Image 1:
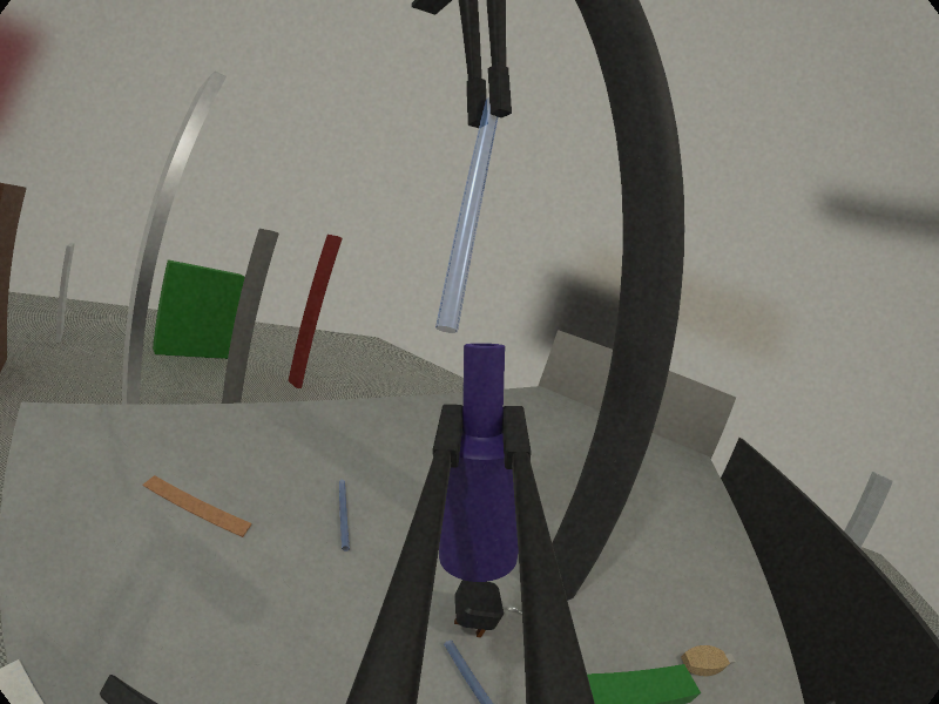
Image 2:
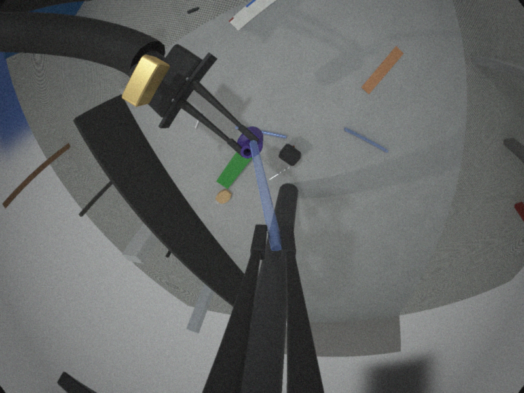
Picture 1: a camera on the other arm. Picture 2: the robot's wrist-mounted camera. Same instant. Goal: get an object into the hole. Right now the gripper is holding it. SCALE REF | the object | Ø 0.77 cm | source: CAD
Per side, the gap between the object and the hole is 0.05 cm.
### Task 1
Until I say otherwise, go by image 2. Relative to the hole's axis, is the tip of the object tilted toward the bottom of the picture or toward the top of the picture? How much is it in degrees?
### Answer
18° up
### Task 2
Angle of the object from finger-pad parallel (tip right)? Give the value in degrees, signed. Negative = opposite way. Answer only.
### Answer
-13
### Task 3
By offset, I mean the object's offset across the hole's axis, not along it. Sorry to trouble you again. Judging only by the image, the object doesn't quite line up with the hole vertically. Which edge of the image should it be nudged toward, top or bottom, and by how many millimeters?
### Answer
Bottom, 11.1 mm
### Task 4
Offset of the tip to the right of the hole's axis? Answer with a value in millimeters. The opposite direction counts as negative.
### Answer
7.0
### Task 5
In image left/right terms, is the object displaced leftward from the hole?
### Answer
No
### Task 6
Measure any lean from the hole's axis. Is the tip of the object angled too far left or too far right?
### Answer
Too far left
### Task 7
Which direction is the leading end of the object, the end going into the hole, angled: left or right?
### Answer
left
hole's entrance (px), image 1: (484, 344)
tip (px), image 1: (446, 329)
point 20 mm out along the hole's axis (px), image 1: (485, 286)
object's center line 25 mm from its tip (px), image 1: (459, 264)
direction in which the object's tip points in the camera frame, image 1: [-0.16, 0.96, -0.22]
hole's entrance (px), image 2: (247, 152)
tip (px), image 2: (253, 143)
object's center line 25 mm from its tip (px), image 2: (256, 156)
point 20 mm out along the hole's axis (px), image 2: (245, 157)
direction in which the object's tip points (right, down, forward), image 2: [-0.15, -0.71, 0.68]
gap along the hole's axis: 5.1 mm
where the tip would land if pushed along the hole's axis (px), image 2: (253, 142)
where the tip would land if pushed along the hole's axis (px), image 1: (446, 344)
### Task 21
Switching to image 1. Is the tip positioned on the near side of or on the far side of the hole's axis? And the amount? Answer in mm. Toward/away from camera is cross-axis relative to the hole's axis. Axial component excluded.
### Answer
1.1 mm to the near side
